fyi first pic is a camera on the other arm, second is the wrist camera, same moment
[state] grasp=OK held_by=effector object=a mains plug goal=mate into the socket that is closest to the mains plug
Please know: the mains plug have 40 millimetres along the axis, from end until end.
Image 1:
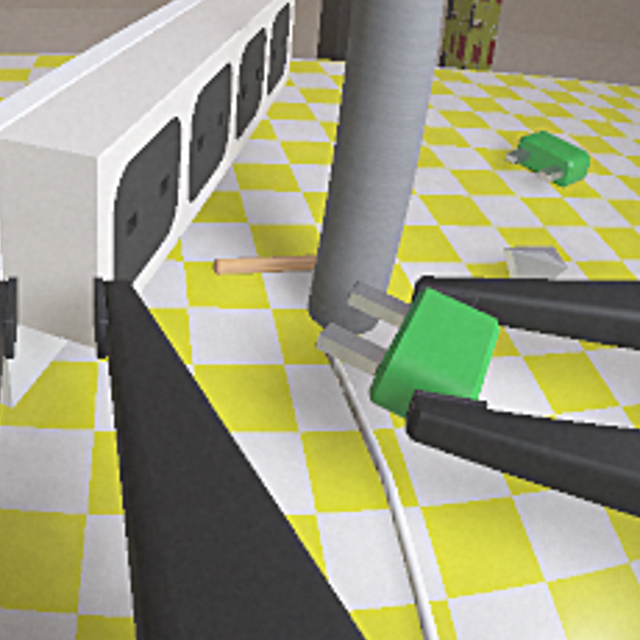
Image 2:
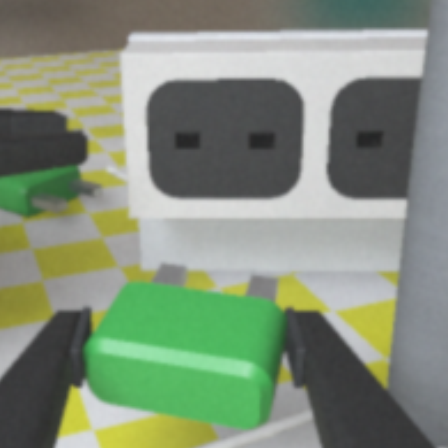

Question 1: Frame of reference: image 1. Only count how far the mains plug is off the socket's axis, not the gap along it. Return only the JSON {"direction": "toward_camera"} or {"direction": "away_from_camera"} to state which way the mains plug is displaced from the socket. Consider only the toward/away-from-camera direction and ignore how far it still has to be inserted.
{"direction": "away_from_camera"}
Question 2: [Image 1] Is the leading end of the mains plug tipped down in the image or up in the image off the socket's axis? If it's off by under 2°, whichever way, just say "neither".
up
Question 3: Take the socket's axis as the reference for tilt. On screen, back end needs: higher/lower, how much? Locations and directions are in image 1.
Higher, 11°
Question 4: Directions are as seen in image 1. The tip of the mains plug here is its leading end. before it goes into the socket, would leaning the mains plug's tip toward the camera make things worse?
no
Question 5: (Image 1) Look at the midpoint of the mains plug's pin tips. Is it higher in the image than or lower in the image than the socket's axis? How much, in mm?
15.4 mm lower
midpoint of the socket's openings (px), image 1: [150, 204]
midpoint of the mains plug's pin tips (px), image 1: [337, 311]
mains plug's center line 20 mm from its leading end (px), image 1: [408, 345]
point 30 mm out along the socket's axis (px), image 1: [264, 230]
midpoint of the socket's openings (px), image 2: [224, 141]
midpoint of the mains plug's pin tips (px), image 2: [219, 276]
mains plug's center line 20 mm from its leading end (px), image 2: [198, 326]
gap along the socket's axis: 51.9 mm
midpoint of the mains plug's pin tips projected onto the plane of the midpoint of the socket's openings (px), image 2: [222, 197]
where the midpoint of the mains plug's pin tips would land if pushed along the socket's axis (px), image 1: [146, 264]
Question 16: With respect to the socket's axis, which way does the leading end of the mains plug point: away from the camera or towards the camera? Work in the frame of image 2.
towards
